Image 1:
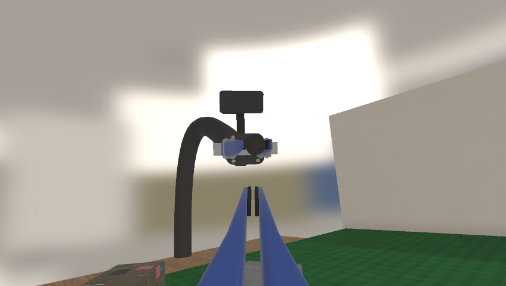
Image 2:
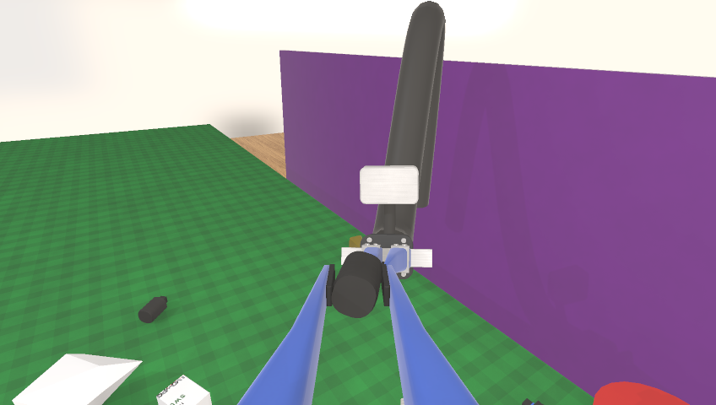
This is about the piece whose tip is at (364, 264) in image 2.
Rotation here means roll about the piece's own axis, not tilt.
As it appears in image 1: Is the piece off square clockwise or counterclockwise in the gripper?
counterclockwise
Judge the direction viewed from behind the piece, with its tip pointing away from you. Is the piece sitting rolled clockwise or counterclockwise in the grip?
clockwise
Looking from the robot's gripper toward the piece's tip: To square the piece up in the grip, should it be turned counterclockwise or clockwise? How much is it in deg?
18 degrees counterclockwise
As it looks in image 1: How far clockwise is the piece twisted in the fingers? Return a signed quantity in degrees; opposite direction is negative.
-18
